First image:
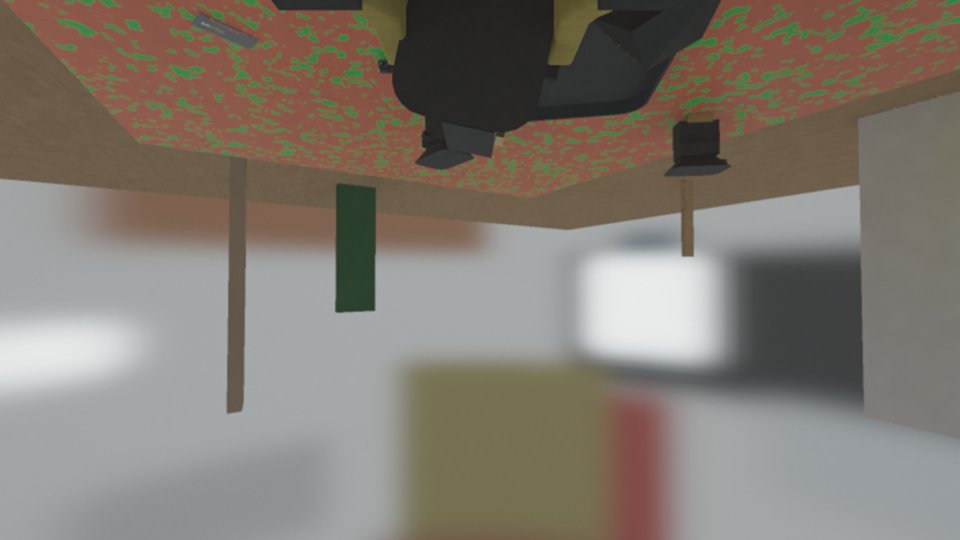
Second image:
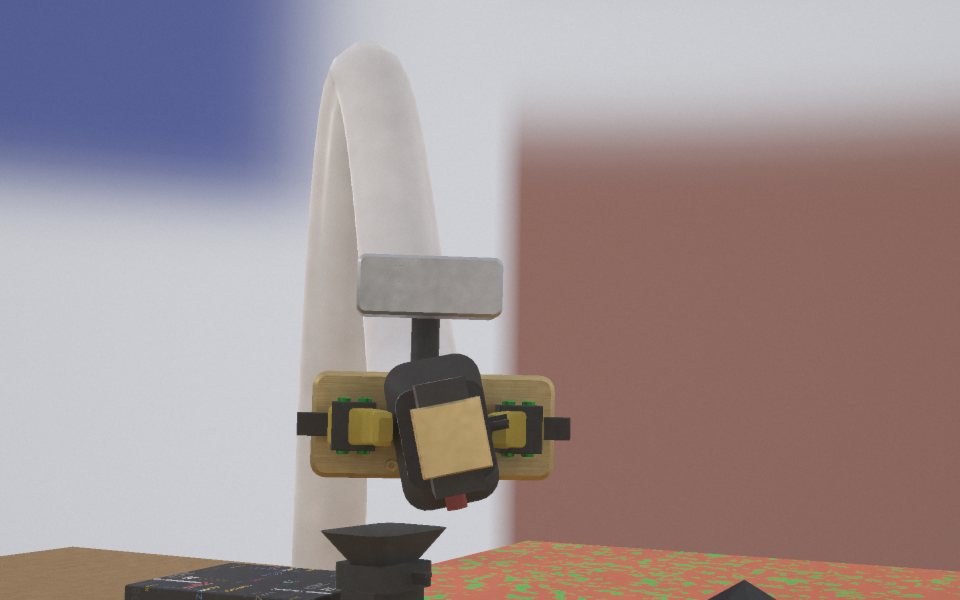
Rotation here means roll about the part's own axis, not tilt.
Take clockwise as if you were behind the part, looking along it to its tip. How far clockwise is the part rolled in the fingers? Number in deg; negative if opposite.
12.3
